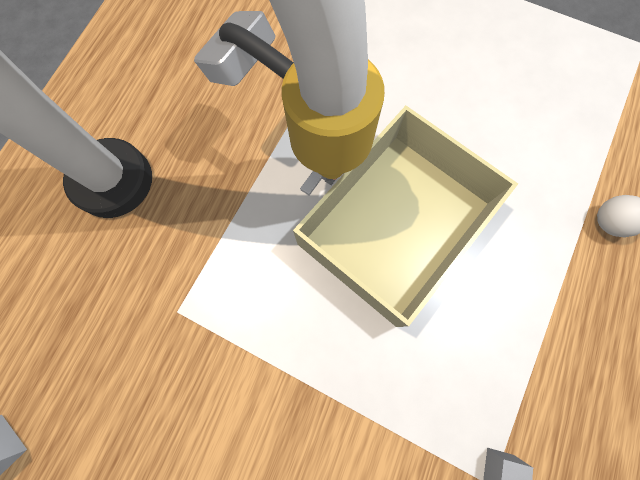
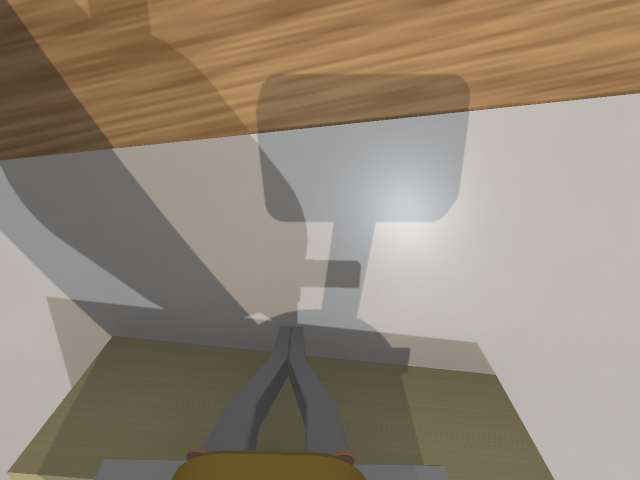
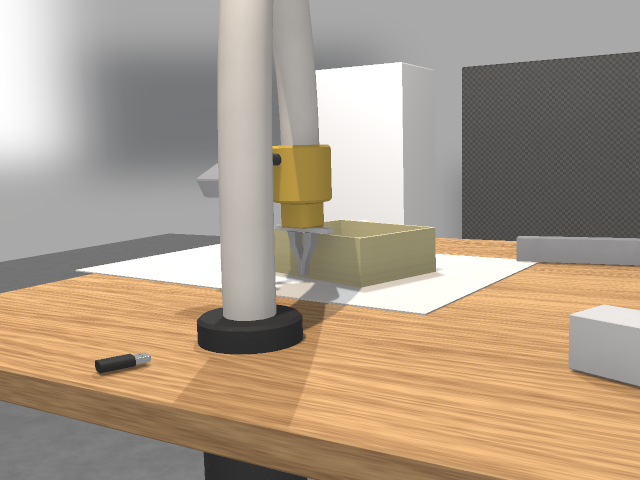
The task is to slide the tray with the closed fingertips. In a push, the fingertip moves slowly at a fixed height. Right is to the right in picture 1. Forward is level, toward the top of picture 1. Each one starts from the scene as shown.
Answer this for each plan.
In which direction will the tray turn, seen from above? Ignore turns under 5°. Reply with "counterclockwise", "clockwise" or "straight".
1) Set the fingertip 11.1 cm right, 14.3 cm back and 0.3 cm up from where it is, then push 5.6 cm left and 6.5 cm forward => clockwise
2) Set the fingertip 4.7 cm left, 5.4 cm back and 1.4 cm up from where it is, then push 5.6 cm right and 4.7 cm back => counterclockwise
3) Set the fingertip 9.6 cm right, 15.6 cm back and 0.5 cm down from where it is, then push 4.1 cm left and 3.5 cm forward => clockwise
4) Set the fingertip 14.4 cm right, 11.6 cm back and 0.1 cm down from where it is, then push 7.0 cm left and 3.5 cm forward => clockwise
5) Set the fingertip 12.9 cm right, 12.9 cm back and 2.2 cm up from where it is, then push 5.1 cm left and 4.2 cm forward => clockwise
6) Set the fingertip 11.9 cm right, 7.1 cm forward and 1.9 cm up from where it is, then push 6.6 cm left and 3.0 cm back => counterclockwise
